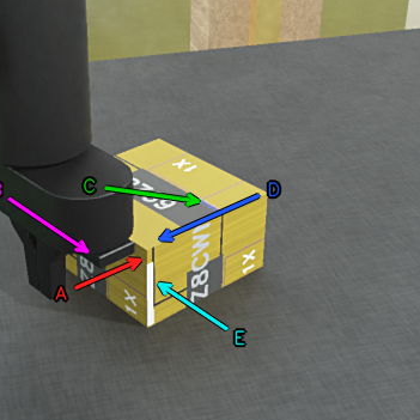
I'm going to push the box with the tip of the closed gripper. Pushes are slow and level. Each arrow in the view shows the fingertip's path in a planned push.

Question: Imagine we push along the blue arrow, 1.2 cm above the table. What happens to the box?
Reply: It slides along with almost no turn.
